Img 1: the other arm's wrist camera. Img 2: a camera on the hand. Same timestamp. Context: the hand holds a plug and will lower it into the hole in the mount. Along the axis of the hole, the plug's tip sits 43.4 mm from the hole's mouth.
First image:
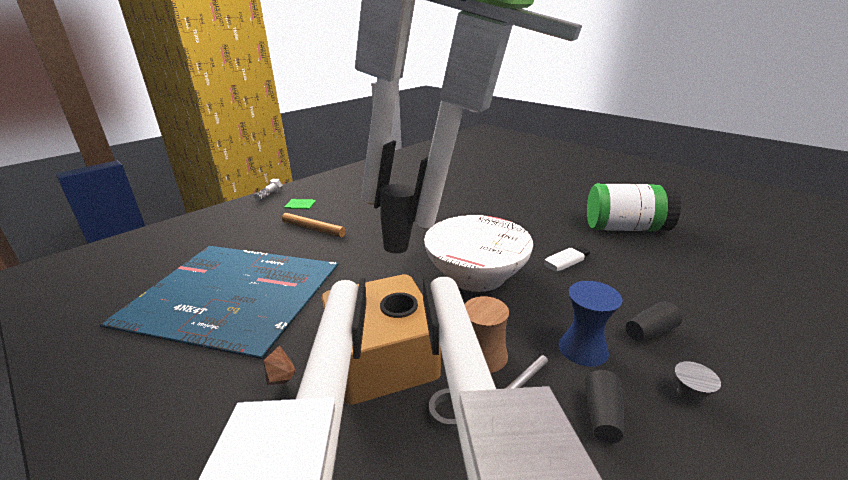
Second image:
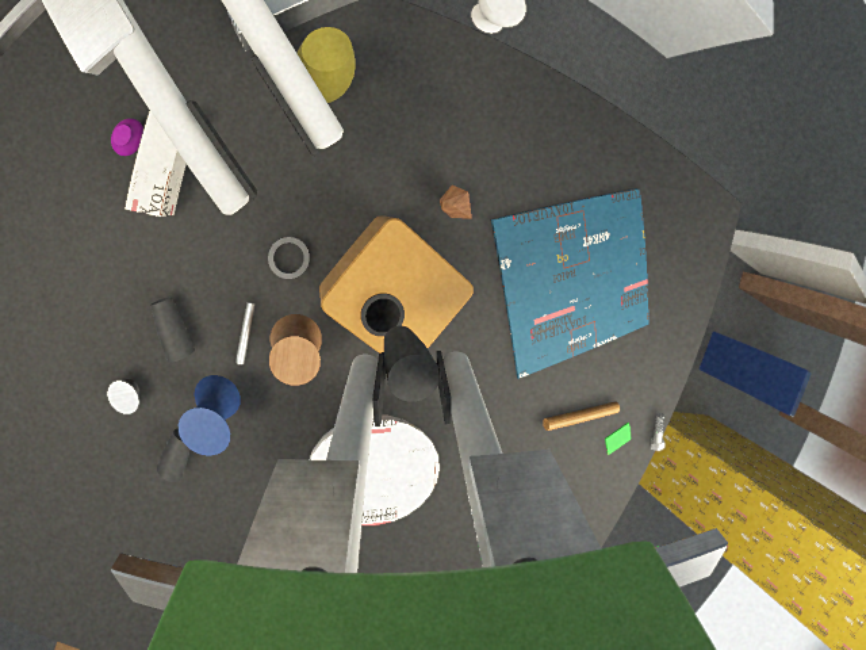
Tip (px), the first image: (395, 247)
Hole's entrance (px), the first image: (398, 303)
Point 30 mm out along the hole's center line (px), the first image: (396, 265)
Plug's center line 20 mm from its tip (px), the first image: (397, 218)
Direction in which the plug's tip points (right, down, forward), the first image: [-0.07, 0.88, 0.46]
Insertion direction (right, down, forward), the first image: [0.02, 0.87, 0.49]
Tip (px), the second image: (399, 340)
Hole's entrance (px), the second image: (383, 315)
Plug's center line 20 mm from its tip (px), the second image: (406, 358)
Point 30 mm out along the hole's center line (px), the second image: (393, 331)
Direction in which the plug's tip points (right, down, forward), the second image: [-0.24, -0.34, 0.91]
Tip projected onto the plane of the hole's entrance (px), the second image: (383, 315)
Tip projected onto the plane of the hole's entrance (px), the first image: (398, 303)
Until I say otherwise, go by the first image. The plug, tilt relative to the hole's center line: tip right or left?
Left
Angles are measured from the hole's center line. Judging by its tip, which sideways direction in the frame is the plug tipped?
Left
